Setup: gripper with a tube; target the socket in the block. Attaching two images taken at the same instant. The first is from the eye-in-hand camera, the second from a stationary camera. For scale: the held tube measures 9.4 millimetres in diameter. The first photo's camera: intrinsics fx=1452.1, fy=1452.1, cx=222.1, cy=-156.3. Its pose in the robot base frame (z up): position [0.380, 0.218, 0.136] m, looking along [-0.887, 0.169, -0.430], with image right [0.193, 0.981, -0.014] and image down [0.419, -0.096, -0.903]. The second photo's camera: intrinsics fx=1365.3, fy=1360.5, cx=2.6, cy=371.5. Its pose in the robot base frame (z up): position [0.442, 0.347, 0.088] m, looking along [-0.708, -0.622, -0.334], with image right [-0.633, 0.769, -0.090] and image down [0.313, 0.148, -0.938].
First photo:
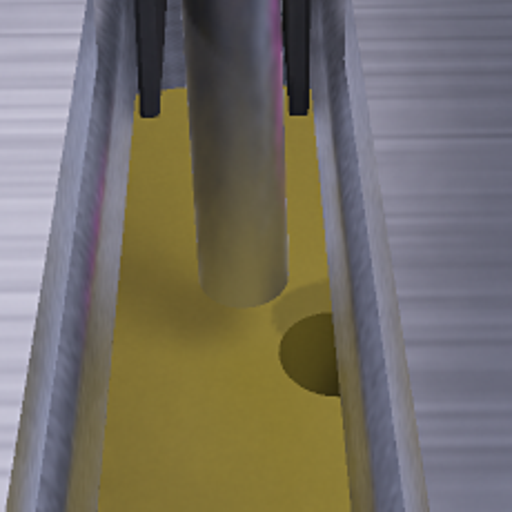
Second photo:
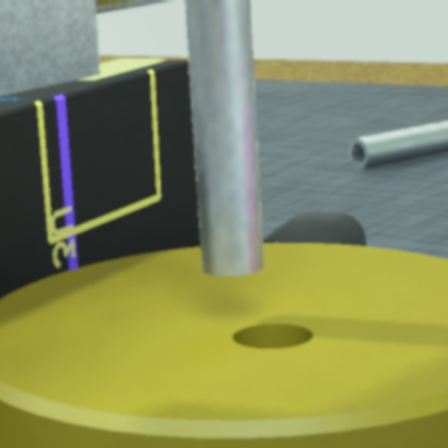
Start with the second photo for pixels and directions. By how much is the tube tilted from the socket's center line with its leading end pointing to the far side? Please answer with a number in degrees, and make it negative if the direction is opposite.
-1
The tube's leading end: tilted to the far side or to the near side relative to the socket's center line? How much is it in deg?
Near side, 1°
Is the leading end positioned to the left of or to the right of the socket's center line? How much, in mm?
Left, 6 mm
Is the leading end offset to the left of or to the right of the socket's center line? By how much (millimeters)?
Left, 6 mm
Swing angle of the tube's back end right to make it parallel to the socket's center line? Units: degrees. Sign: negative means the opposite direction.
+1
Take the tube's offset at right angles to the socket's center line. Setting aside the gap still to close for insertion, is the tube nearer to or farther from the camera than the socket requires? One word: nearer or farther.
farther
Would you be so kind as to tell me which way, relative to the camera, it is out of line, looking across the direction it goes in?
Away from the camera
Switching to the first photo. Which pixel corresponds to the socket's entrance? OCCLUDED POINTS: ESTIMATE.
(335, 353)
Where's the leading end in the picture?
(243, 275)
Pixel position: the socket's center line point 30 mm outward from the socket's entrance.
(341, 119)
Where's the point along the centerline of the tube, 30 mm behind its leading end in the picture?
(232, 33)
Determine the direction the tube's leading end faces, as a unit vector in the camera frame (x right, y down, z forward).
[0.04, 0.90, 0.43]
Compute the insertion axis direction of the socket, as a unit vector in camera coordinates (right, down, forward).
[0.01, 0.90, 0.43]
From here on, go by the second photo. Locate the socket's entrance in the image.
(272, 336)
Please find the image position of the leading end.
(233, 268)
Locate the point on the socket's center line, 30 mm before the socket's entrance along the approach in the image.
(267, 137)
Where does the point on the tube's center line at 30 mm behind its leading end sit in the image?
(221, 71)
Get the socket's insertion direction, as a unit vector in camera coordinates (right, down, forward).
[0.09, 0.94, 0.33]
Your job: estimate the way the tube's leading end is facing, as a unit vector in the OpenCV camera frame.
[0.11, 0.94, 0.31]
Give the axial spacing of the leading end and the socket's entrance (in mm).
9 mm
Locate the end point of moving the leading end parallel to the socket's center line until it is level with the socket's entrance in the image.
(234, 320)
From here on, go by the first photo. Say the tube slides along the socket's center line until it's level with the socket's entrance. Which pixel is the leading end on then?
(244, 337)
